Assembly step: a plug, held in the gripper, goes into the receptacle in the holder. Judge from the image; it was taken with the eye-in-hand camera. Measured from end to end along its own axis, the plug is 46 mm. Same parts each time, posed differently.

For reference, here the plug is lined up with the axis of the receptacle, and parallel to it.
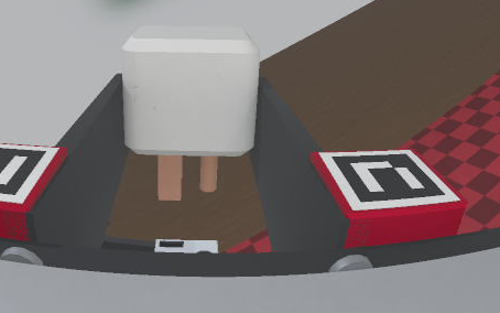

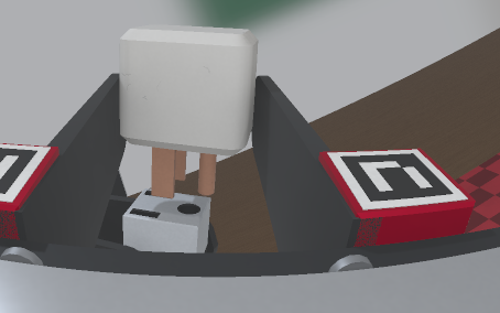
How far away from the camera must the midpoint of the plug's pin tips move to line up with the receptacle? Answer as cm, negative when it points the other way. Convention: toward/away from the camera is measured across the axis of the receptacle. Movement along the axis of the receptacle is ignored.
-0.3

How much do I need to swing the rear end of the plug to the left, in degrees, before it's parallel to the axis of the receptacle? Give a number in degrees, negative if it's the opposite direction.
0.0

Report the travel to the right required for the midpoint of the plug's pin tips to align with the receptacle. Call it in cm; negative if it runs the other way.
-0.5

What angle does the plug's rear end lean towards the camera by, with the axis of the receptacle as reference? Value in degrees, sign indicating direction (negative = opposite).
0.0
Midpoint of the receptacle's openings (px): (168, 205)
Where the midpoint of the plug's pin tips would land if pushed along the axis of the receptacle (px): (185, 201)

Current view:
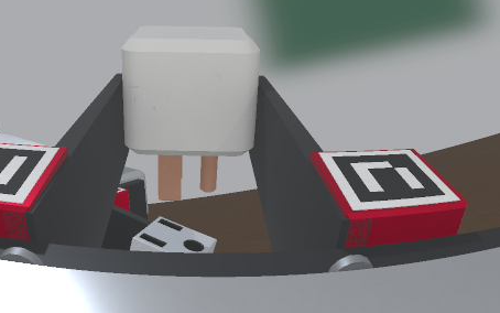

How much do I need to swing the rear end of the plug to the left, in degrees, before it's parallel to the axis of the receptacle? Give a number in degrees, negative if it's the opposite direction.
-11.2

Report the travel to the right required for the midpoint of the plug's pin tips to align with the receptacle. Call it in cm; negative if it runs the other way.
0.0

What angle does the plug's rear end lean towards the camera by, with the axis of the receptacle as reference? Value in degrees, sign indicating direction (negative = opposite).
7.4
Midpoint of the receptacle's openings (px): (176, 238)
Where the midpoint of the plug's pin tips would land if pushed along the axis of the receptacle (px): (175, 238)

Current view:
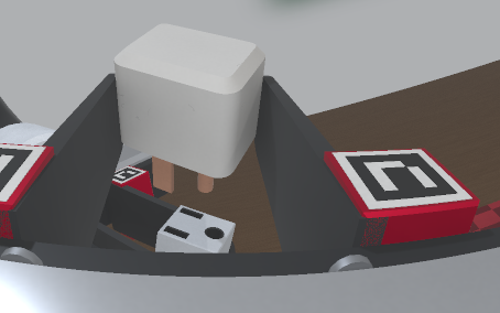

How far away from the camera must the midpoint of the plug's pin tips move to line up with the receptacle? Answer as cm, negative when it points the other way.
0.2

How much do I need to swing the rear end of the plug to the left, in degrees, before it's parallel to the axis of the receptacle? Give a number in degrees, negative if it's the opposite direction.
-4.9

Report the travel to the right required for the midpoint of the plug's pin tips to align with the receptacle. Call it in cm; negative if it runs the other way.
0.6

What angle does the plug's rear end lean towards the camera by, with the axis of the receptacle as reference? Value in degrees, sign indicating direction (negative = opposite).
13.4
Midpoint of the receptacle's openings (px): (198, 227)
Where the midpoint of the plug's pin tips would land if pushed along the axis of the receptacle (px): (180, 228)

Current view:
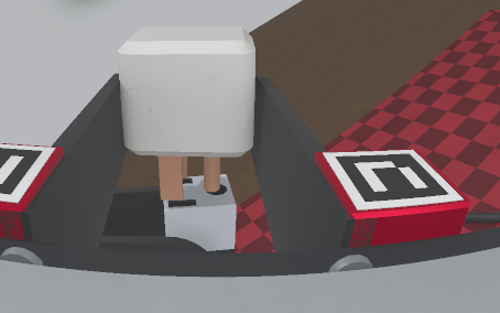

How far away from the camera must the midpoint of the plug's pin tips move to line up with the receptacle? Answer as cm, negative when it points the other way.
0.4

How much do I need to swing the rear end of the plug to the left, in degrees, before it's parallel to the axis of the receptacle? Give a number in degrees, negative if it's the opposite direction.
0.1

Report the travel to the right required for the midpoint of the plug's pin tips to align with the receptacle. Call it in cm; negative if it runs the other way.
0.2

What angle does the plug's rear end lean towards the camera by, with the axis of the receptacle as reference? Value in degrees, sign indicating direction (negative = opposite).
-0.6
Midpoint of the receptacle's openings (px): (197, 190)
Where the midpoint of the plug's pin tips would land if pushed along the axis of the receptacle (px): (192, 197)

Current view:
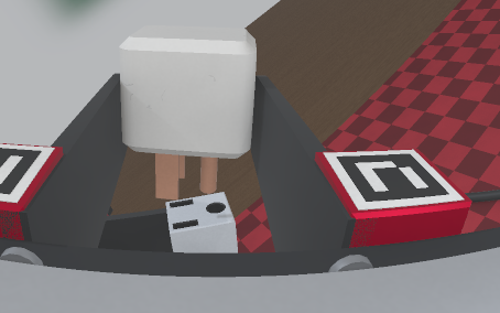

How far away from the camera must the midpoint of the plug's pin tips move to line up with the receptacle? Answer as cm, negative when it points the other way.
1.1

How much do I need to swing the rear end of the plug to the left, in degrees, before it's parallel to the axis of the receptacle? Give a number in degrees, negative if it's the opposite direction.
8.7

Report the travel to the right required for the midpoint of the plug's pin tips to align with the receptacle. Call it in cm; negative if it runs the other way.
0.2

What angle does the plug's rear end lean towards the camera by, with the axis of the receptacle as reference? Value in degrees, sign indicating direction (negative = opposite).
-0.5
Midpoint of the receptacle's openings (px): (198, 210)
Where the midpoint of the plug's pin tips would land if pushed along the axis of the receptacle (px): (194, 230)

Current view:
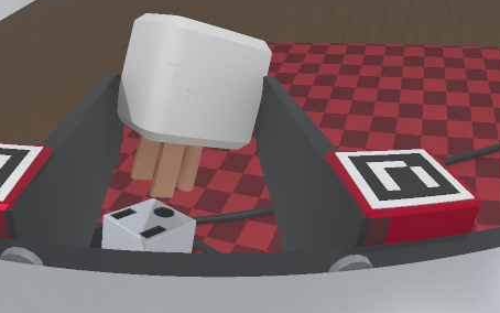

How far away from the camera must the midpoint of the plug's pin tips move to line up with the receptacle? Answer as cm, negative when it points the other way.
0.4

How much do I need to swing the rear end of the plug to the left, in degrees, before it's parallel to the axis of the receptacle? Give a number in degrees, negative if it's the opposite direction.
6.9

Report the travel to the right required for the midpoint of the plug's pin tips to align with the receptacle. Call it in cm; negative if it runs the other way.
-0.4

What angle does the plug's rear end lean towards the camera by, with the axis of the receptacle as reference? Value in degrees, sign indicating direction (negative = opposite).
-6.6
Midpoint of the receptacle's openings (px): (150, 217)
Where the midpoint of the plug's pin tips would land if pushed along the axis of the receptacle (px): (162, 224)

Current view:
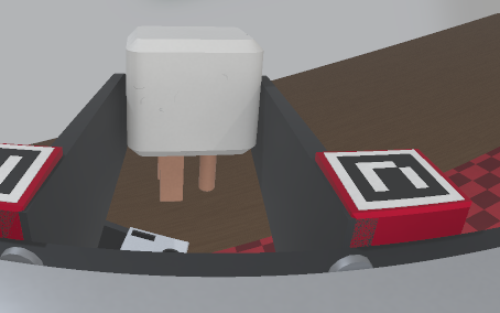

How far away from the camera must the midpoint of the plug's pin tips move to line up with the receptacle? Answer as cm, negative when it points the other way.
0.0

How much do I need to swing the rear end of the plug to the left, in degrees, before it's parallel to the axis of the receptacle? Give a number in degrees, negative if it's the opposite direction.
-9.6

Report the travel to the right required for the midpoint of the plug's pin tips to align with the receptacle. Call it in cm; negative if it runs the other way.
-0.5

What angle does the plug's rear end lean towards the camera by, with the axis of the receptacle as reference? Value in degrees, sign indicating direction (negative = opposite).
-0.6
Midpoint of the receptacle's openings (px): (154, 250)
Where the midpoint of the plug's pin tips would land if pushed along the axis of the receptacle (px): (170, 254)
